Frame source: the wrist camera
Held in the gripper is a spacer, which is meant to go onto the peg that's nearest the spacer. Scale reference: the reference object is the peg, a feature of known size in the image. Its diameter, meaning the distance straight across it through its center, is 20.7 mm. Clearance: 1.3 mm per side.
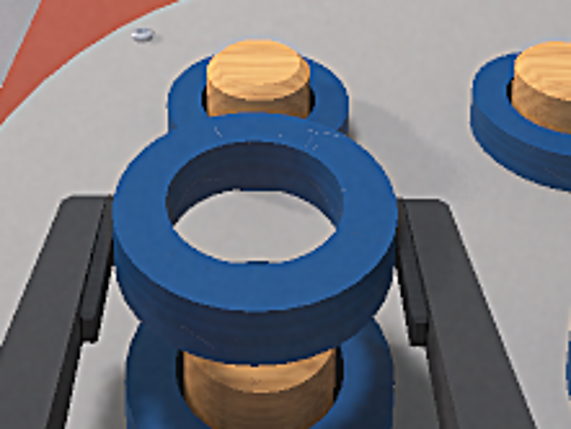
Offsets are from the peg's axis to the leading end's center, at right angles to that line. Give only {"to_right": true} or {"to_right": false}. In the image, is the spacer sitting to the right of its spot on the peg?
{"to_right": false}
